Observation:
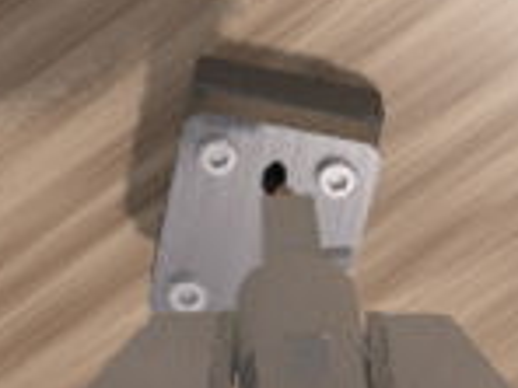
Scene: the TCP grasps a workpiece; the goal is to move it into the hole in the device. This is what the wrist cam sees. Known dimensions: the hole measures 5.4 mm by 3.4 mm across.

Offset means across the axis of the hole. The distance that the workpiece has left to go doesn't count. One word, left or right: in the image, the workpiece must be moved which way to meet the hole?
left
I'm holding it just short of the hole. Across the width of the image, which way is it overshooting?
To the right.
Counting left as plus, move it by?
1.5 mm
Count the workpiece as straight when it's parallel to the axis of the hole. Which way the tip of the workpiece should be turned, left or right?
It should be turned to the right.
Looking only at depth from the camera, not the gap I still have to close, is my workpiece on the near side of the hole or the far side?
It's on the near side.
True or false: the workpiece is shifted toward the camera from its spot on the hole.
True
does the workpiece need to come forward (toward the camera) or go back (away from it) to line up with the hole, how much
back, 5.8 mm
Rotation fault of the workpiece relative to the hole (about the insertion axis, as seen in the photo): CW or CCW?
CCW
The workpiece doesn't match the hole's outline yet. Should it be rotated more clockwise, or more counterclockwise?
It should be rotated more clockwise.
